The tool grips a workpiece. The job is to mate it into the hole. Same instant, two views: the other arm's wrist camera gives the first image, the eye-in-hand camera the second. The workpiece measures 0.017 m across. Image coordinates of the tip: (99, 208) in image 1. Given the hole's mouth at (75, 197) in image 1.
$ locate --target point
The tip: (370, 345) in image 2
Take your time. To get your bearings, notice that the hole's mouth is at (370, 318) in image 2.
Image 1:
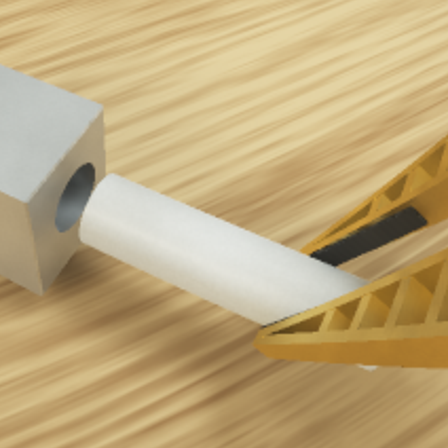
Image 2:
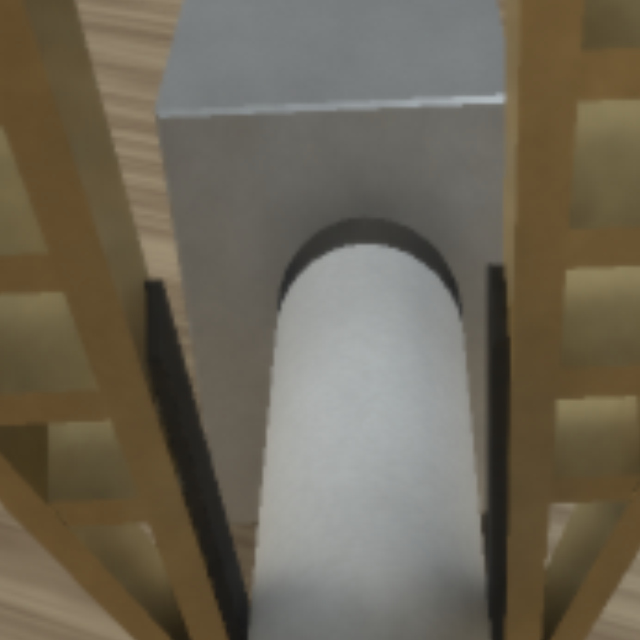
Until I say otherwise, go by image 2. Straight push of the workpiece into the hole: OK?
Yes. It's lined up and straight, so push it straight in.
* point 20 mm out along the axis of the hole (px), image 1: (154, 232)
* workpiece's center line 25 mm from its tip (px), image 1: (199, 253)
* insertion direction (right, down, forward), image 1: [-0.86, -0.34, 0.39]
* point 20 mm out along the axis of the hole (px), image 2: (371, 414)
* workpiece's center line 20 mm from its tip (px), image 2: (370, 447)
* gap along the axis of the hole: 6.2 mm
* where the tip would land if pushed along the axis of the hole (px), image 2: (370, 318)
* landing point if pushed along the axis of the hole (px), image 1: (75, 197)
